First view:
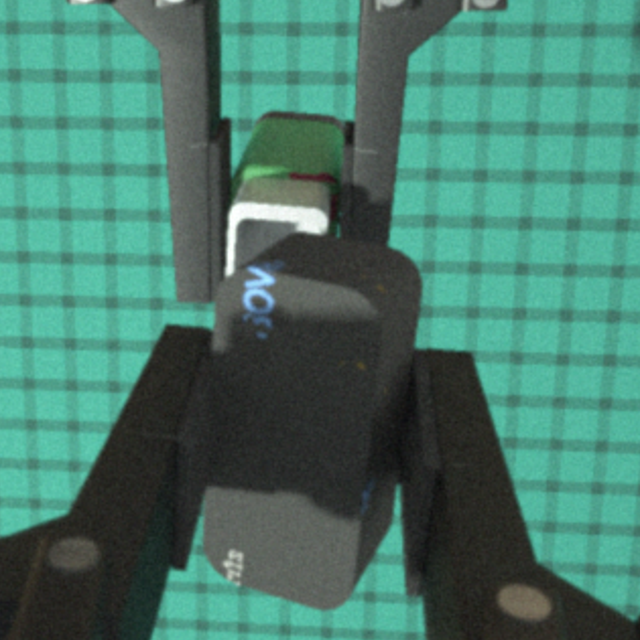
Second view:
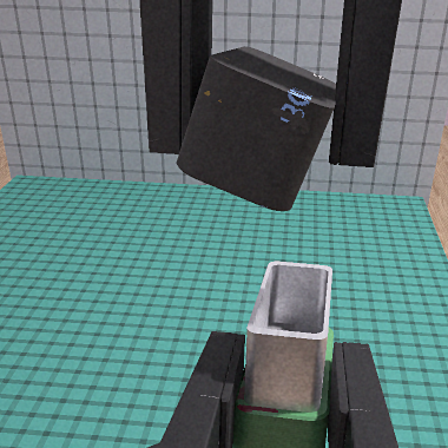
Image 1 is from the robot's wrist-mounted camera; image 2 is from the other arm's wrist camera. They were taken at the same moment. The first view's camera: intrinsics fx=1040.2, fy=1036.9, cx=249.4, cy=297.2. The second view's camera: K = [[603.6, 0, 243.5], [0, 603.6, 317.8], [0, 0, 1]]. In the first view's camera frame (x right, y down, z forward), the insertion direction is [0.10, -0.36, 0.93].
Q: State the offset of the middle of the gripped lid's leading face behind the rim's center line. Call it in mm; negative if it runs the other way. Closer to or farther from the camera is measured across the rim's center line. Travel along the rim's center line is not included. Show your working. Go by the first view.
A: The first view: leading end at (334, 391), rim at (271, 319)
The second view: leading end at (249, 164), rim at (294, 295)
Let g be the gap along the axis, d the offset away from the first view's camera, and s the offset to the right in the first view
s ≈ 11.5 mm
In the first view it looks 8.6 mm out along the axis: 0.39 g + 0.92 d - 0.07 s = 8.6
In the second view it looks 26.7 mm out along the axis: 0.91 g + 0.4 d + 0.04 s = 26.7
Solving: g = 29.9 mm, d = -2.5 mm
Answer: -2.5
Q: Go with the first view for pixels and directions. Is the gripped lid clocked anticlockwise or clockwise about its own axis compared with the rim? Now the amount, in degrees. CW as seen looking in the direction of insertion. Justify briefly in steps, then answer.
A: Across its leading end, its midline runs from (264, 374) to (407, 409)
Matched to the rim, that would run from (264, 374) to (407, 409)
So it's rolled about 0°
Answer: 0°
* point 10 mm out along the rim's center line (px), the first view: (266, 342)
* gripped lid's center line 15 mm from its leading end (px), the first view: (297, 433)
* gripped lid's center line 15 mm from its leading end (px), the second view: (275, 94)
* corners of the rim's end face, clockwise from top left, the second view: (269, 260), (332, 266), (327, 340), (245, 332)
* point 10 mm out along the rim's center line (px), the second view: (297, 254)
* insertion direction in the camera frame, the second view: [-0.03, 0.90, 0.44]
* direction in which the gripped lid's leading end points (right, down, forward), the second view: [-0.35, 0.81, 0.47]
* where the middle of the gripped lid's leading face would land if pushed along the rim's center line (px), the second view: (244, 293)
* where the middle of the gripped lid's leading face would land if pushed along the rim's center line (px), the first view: (337, 316)
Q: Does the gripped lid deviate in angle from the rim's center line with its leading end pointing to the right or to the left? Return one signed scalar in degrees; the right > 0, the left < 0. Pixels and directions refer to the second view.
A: -18
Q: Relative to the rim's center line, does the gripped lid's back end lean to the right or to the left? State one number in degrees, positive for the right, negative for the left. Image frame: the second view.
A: 18
